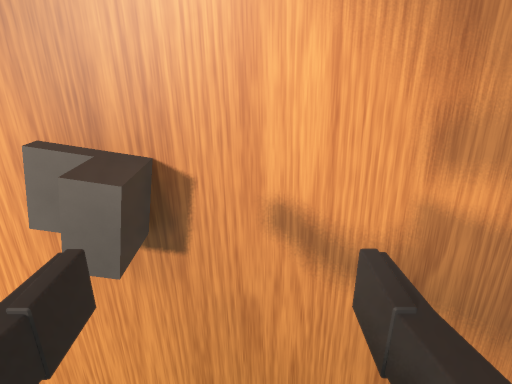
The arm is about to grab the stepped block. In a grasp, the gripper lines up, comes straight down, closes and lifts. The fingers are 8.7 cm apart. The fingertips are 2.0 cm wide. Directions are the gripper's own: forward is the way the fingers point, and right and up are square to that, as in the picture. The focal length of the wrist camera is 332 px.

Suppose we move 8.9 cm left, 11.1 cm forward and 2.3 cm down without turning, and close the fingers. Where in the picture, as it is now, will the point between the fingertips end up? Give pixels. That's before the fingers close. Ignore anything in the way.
[104, 208]

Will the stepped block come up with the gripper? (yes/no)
yes

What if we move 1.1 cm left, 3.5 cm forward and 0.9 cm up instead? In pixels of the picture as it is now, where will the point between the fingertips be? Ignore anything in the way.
[202, 210]

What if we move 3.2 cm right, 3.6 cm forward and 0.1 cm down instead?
[305, 230]
